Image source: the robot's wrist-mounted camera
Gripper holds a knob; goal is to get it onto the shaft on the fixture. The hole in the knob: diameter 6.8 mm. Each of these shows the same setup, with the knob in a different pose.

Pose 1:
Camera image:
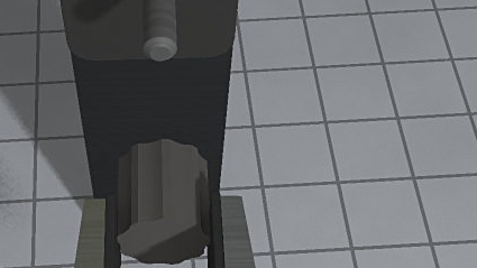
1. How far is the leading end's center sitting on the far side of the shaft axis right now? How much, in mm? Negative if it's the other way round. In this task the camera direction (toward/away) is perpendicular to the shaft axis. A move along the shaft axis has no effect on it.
2.4
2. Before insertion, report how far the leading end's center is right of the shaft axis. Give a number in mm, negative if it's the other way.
-0.2
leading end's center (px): [162, 164]
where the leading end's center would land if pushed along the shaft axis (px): [159, 62]

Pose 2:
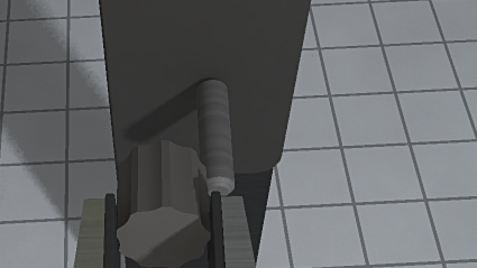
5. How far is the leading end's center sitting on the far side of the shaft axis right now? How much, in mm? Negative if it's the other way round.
-11.2
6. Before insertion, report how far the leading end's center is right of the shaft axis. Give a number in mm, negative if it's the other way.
-10.4
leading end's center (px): [161, 172]
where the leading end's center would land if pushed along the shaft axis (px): [161, 159]

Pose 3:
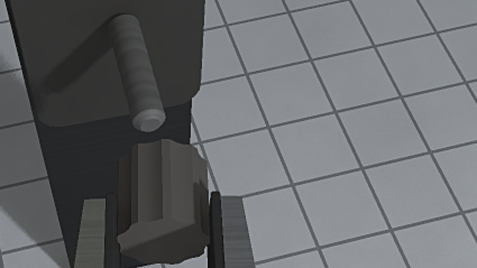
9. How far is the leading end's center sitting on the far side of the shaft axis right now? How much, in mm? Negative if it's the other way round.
-5.5
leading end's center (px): [162, 164]
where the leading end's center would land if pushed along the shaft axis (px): [146, 108]

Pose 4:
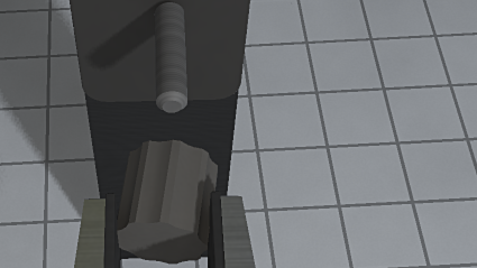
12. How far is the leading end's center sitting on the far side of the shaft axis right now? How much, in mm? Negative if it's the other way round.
-11.6
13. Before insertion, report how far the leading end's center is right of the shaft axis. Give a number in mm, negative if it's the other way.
-0.1
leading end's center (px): [173, 163]
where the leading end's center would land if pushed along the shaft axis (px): [170, 68]

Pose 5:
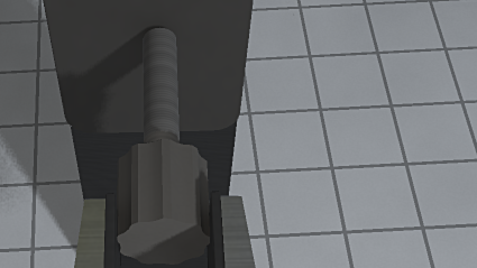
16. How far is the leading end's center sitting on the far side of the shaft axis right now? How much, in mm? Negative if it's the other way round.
0.0
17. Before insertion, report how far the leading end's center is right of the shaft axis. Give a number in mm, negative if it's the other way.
0.0
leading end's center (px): [162, 164]
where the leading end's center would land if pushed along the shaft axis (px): [161, 147]

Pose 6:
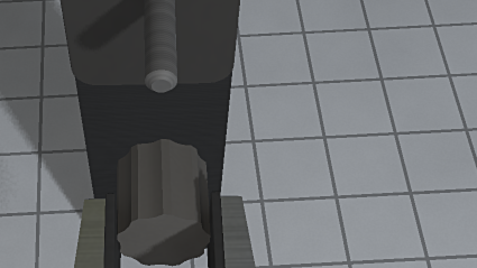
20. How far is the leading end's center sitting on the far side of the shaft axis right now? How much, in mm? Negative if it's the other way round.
-4.5
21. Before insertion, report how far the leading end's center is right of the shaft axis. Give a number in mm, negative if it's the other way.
-0.2
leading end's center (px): [161, 167]
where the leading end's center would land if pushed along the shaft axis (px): [159, 70]

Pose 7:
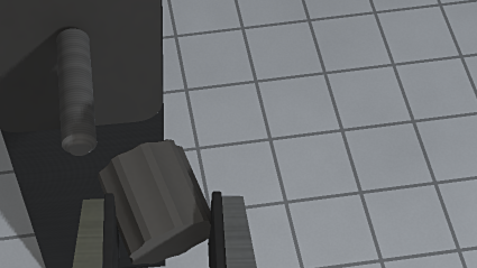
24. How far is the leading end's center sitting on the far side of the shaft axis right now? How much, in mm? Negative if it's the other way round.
-4.3
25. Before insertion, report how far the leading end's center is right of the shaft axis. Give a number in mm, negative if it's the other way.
10.5
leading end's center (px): [139, 163]
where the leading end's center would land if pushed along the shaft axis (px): [136, 131]

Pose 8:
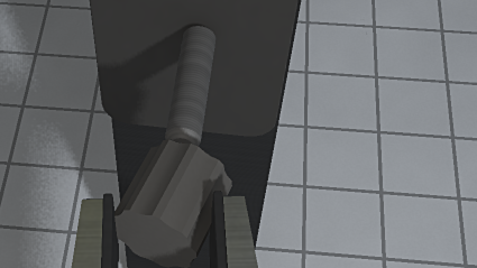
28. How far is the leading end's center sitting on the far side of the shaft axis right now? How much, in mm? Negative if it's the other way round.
0.2
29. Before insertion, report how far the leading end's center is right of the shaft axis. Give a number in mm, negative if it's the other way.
2.2
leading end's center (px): [190, 169]
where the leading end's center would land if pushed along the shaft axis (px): [194, 147]
